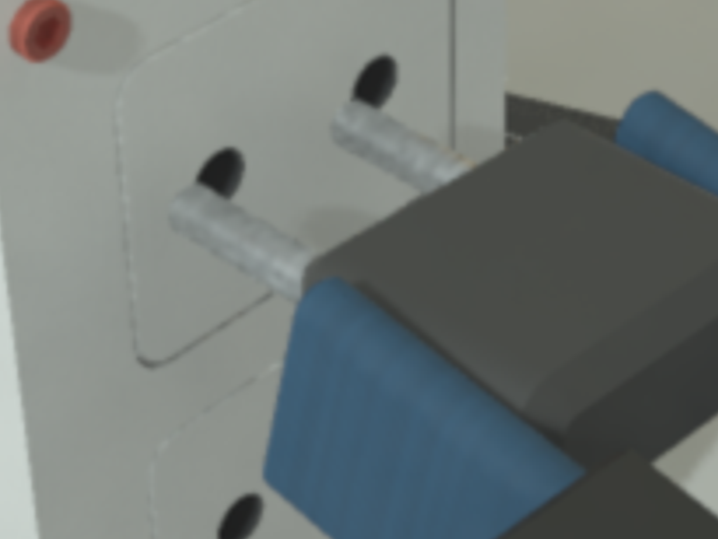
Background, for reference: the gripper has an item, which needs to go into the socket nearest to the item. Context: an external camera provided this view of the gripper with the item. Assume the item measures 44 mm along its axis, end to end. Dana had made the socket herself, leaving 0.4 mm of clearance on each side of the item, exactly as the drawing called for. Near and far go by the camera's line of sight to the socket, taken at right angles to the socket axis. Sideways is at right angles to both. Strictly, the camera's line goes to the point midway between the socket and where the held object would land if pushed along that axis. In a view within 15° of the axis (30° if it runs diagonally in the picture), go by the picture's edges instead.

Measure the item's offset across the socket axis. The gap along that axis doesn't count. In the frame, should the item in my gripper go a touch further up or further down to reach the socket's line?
up
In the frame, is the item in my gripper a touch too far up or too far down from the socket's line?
down
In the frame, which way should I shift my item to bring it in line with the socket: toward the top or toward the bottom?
top
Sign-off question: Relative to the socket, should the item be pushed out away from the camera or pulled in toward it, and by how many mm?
Out away from the camera, 6.2 mm
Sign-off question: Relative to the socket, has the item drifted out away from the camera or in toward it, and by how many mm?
In toward the camera, 6.2 mm
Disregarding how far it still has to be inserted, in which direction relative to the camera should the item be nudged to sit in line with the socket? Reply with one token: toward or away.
away
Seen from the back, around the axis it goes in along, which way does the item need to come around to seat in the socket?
Counterclockwise
